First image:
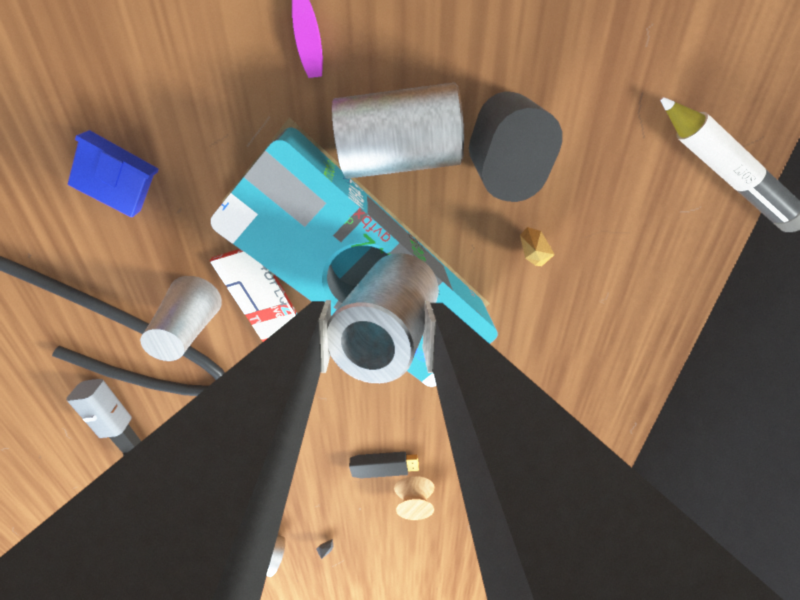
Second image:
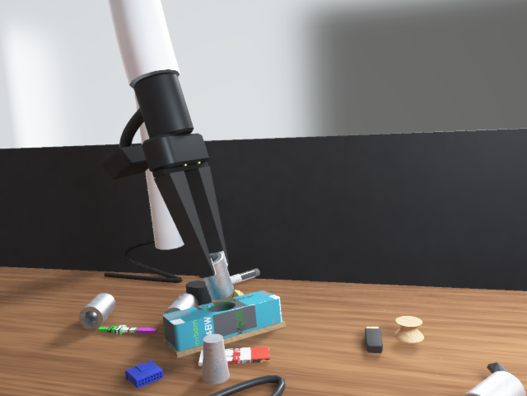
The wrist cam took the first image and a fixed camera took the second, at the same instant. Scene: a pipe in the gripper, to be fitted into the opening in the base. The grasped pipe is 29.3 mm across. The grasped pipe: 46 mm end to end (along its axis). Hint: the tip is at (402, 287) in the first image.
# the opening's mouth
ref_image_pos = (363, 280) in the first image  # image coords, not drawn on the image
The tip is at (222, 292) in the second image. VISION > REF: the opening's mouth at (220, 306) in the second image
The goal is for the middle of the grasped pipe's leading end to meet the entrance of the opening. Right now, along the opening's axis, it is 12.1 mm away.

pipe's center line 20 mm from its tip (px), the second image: (217, 278)
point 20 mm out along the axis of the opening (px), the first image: (363, 304)
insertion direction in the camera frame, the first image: [-0.08, -0.51, 0.86]
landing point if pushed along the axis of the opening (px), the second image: (223, 302)

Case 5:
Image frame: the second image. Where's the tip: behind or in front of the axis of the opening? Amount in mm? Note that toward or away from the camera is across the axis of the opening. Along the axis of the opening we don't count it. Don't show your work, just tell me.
behind, 16 mm

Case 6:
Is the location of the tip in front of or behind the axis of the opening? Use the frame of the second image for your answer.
behind
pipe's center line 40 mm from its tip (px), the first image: (373, 336)
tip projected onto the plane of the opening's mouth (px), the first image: (400, 273)

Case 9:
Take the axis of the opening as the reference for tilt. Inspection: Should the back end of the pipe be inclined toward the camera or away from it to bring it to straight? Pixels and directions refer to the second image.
The back end should be inclined 16° away from the camera.

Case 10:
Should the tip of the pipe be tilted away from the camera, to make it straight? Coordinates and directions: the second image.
No

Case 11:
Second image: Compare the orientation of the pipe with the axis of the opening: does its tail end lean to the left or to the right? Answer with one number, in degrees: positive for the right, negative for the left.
-11

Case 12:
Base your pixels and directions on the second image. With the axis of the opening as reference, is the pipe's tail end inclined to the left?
yes

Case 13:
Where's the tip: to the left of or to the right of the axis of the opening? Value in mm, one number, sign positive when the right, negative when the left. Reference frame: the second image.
4
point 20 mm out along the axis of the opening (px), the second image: (218, 289)
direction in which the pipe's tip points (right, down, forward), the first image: [0.24, -0.42, 0.87]

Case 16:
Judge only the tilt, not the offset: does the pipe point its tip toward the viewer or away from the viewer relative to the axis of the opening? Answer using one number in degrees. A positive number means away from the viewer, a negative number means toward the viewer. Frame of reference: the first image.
6

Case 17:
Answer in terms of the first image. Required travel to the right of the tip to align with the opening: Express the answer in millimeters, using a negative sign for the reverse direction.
-16

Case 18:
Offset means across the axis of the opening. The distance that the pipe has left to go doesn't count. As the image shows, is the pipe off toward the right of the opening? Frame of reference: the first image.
Yes
